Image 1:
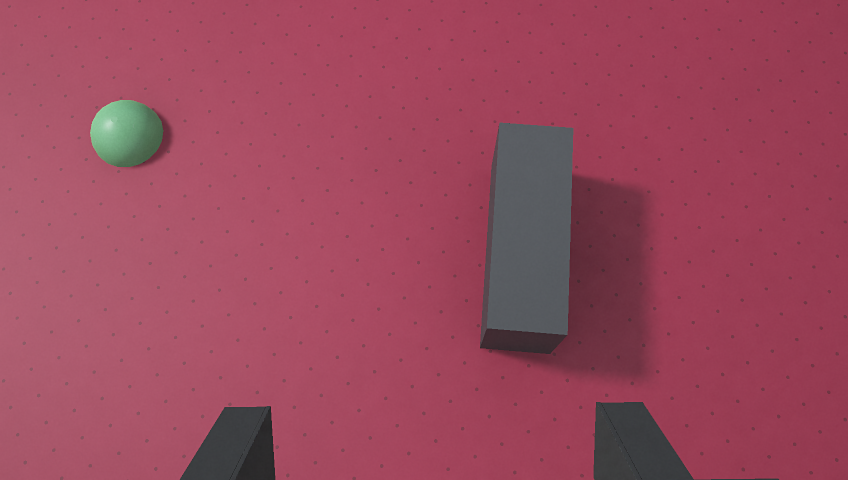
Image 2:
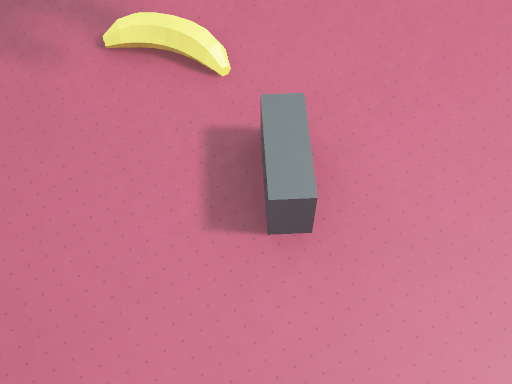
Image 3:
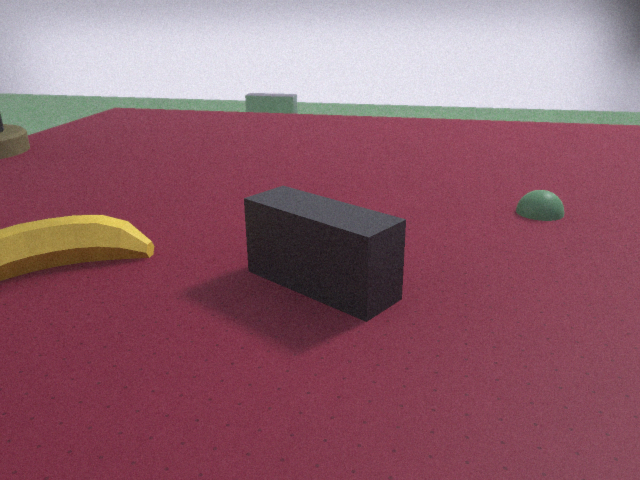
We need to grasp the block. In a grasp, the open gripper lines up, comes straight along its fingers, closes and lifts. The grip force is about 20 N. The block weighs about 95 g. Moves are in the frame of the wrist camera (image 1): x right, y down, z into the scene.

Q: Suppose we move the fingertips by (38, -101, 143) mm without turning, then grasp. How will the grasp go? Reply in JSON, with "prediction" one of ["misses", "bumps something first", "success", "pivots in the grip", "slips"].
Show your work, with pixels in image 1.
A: Open fingertips: (446, 80) and (607, 78)
Their height above the table: 57 mm
Way in: clear.
Between the pads: nothing. They close 19 mm to the side of it.
Answer: {"prediction": "misses"}
